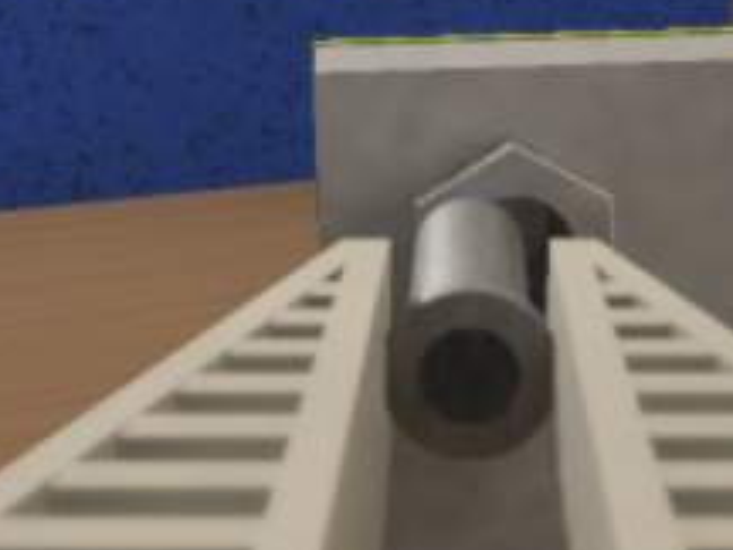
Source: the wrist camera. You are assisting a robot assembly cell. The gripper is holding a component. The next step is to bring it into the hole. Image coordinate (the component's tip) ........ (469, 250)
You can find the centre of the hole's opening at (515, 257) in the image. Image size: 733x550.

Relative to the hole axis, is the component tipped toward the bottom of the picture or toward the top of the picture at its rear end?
Down
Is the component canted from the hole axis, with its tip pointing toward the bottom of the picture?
No
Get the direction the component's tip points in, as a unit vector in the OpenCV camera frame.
[0.00, -0.22, 0.97]
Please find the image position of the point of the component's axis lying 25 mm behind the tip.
(469, 355)
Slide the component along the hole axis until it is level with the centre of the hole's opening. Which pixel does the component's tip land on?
(466, 245)
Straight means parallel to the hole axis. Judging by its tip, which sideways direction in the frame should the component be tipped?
Left
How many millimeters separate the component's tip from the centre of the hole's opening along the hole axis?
Hard to tell when looking along the axis: probably 0 to 14 mm. A side view would help.
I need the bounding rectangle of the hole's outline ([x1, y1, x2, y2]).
[454, 196, 576, 318]
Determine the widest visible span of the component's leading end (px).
108 px
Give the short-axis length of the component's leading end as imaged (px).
103 px
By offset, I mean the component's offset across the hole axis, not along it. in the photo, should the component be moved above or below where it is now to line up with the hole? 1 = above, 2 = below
2
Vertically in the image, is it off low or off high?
High
